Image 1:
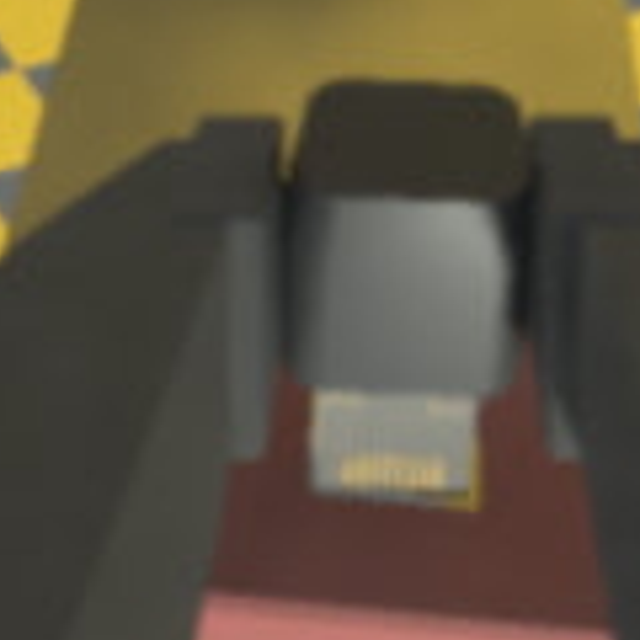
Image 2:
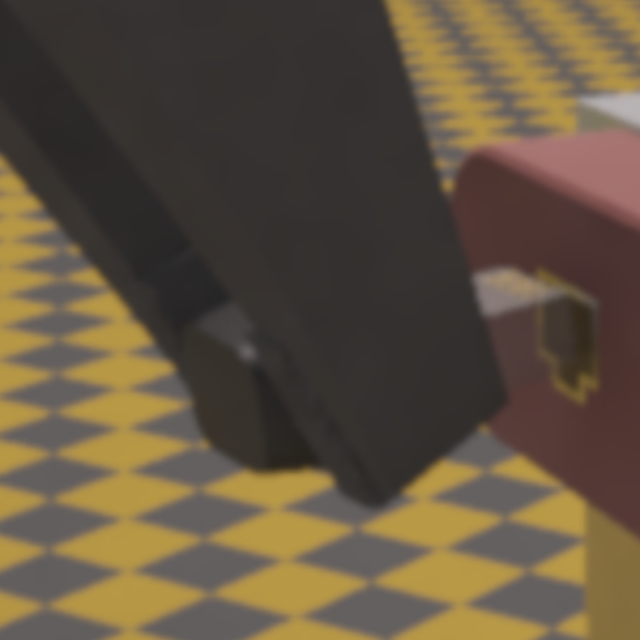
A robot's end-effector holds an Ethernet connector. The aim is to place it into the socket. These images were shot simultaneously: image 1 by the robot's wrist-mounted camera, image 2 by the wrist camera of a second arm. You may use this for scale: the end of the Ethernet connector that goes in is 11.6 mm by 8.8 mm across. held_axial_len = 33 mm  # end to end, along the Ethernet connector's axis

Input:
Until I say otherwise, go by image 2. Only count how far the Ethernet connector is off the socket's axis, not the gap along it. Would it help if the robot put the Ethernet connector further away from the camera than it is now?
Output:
Yes
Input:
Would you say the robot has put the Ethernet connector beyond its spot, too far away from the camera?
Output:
No
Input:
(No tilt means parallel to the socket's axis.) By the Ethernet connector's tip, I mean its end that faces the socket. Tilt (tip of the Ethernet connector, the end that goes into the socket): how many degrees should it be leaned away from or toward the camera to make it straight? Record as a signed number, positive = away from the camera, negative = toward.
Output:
-5°
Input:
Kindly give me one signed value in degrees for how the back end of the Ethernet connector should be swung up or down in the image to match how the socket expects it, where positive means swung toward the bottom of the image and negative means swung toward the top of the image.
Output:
-7°
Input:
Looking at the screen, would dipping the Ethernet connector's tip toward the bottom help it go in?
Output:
Yes
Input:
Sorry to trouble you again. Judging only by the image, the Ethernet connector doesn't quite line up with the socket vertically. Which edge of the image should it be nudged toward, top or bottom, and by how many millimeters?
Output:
Bottom, 1.8 mm
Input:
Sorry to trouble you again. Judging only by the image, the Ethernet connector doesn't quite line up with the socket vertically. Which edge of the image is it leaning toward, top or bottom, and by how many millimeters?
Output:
Top, 1.8 mm
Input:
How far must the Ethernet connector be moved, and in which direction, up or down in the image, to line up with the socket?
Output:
1.8 mm down
